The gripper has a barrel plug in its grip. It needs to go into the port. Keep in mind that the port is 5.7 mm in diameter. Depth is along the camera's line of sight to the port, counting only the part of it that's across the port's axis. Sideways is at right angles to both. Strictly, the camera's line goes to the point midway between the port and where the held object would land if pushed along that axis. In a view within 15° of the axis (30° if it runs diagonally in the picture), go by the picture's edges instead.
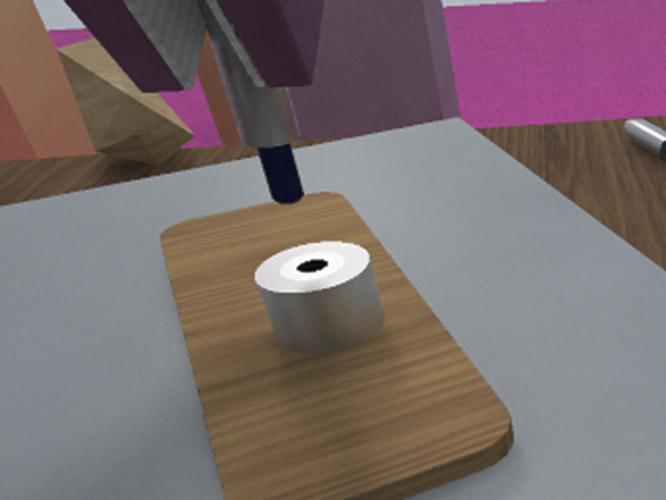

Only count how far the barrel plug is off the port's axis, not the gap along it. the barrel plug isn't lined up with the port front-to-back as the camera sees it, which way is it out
back, away from the camera

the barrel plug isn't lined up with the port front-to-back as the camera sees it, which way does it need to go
forward, toward the camera

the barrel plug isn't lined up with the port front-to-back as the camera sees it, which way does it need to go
forward, toward the camera
